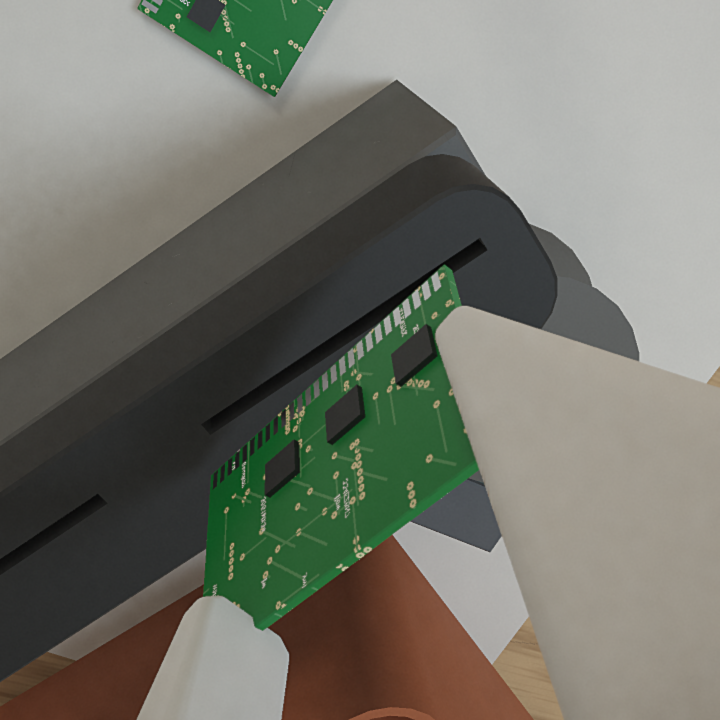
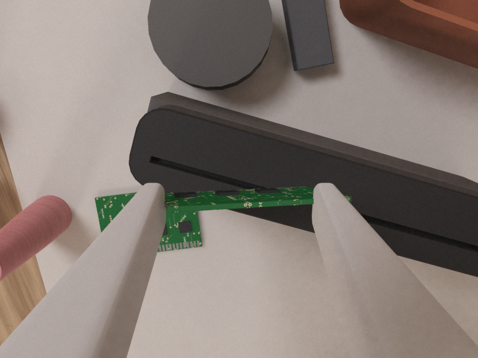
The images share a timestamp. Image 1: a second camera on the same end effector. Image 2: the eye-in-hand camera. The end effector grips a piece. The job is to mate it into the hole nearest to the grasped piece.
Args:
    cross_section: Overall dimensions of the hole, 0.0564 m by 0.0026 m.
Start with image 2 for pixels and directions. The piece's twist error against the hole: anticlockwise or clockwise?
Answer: The twist error is anticlockwise.

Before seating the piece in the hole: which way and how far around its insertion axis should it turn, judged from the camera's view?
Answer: clockwise 16.2°

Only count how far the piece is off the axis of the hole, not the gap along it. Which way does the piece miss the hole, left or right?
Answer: right

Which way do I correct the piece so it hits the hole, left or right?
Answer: left

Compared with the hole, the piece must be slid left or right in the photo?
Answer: Left

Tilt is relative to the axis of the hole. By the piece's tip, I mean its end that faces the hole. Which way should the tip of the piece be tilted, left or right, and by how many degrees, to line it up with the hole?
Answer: Right, 13.9 degrees

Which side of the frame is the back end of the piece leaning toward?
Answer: Right

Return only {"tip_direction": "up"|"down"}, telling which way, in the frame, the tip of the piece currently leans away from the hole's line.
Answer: {"tip_direction": "down"}

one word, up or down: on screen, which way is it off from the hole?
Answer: down
